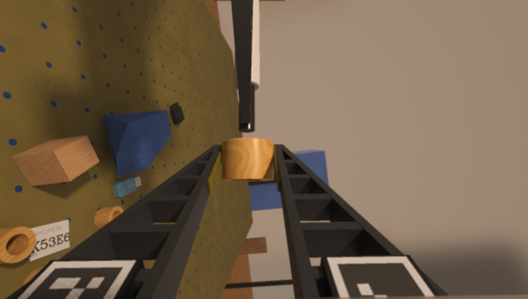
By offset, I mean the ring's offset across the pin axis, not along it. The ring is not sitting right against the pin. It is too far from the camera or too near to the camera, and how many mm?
Too near to the camera, by 17 mm.
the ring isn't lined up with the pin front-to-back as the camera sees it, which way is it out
forward, toward the camera
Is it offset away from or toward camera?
Toward
